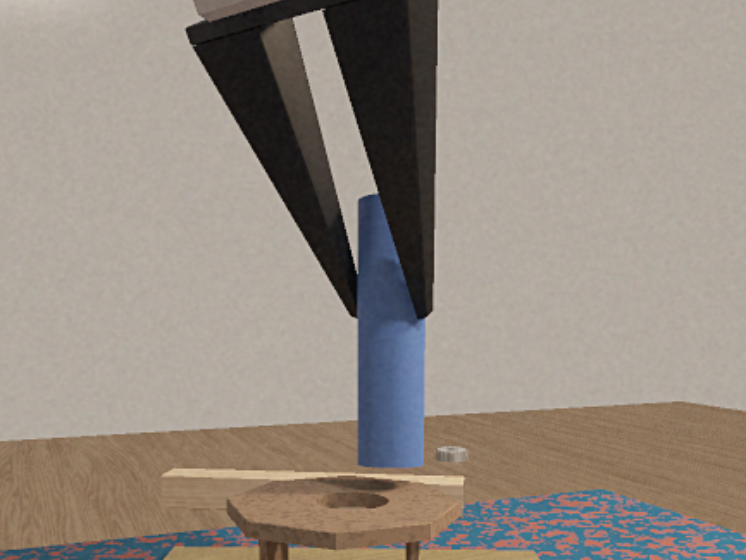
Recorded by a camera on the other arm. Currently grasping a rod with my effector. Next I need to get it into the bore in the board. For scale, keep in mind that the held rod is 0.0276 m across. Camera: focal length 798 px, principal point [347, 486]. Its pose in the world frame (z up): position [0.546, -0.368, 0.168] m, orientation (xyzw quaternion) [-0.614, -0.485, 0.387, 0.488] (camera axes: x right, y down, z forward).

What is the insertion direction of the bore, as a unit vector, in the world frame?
[0.00, 0.00, -1.00]

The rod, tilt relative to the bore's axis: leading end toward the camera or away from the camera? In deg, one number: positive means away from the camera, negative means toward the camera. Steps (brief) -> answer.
If it were straight, the rod would be seen about 79° from end-on
It's seen about 84° from end-on
Its top leans 84 - 79 = 5° away from the camera, so its leading end points toward the camera
=> -5

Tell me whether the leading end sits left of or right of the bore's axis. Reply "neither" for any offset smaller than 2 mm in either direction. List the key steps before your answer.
Leading end at [390, 464], bore at [352, 500]
Gap along the axis ≈ 9.3 mm
Pushed straight in, it lands at [390, 486]
Its miss has a component of 37.6 px right
Scale that way ≈ 2.48 px/mm
Offset = 37.6 / 2.48 = 15.2 mm
=> right

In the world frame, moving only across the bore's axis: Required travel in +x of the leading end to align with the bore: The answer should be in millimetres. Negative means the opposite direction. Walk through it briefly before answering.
Move right ≈ -15.2 mm, along [0.26, 0.97, 0.00]
Move away from the camera ≈ -24.9 mm, along [-0.97, 0.26, 0.00]
x: -15.2 × 0.26 + -24.9 × -0.97 = 20.2 mm
=> 20.2

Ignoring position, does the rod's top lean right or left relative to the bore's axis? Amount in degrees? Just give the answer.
0 deg

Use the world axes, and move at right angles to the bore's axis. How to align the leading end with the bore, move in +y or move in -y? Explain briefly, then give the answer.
Move right ≈ -15.2 mm, along [0.26, 0.97, 0.00]
Move away from the camera ≈ -24.9 mm, along [-0.97, 0.26, 0.00]
y: -15.2 × 0.97 + -24.9 × 0.26 = -21.2 mm
=> -y

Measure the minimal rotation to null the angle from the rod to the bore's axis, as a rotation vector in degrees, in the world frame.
[2, 6, 0]

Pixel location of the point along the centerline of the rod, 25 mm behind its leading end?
[390, 404]

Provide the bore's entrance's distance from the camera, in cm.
31.0 cm

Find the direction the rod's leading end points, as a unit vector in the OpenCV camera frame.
[0.00, 0.99, 0.12]

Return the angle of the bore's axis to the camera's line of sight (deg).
76
